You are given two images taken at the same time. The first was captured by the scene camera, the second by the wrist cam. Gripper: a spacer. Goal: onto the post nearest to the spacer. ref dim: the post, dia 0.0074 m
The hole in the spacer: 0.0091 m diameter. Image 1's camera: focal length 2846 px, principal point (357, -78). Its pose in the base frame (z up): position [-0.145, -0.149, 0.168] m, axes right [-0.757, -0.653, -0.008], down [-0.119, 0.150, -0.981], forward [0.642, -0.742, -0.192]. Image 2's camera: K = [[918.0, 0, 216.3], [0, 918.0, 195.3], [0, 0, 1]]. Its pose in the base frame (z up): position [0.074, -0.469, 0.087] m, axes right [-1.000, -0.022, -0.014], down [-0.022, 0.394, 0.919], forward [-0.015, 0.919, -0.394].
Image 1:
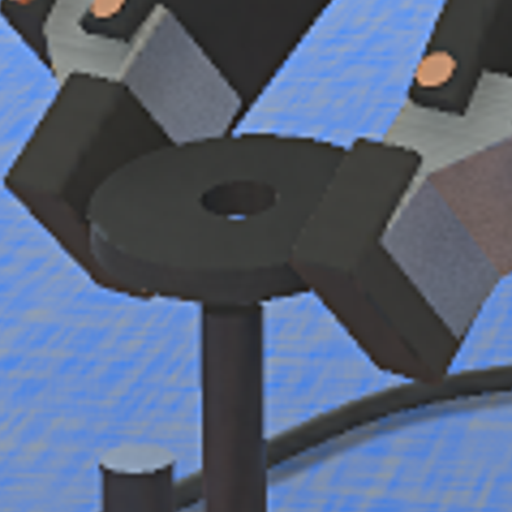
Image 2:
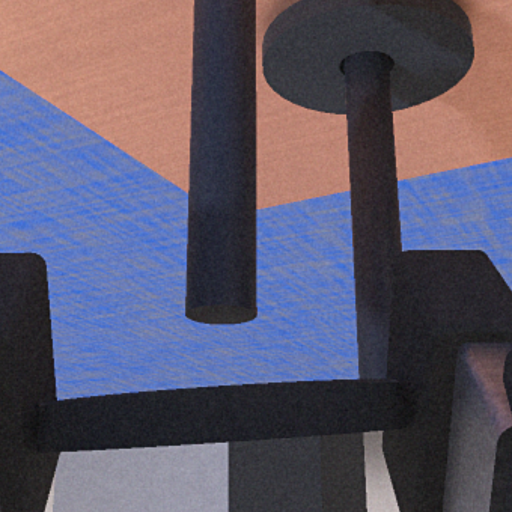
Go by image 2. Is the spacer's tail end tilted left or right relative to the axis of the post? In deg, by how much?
4 degrees right
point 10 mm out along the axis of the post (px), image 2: (219, 413)

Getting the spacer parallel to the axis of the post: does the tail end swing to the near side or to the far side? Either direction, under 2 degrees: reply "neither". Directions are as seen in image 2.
near side

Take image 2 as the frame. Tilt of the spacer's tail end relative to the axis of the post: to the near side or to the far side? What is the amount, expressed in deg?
9 degrees to the far side
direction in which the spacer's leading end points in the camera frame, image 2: [-0.06, -0.97, 0.24]
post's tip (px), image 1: (231, 306)
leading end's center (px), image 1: (242, 232)
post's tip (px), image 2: (221, 315)
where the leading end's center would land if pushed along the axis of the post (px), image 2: (220, 309)
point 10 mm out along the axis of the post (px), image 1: (230, 223)

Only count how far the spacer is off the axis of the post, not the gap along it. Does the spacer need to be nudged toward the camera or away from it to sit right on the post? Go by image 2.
Away from it

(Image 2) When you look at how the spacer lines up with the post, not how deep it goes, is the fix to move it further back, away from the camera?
Yes
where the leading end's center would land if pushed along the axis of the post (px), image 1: (243, 301)
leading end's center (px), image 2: (219, 393)
